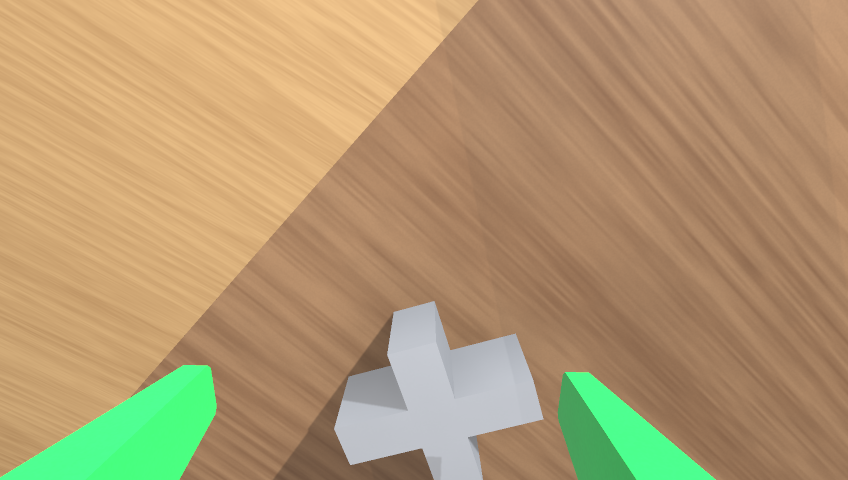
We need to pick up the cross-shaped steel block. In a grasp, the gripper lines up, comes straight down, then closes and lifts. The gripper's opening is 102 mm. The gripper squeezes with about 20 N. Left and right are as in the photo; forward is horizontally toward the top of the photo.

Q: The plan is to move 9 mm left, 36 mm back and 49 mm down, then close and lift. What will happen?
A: A finger hits the cross-shaped steel block on the way in.
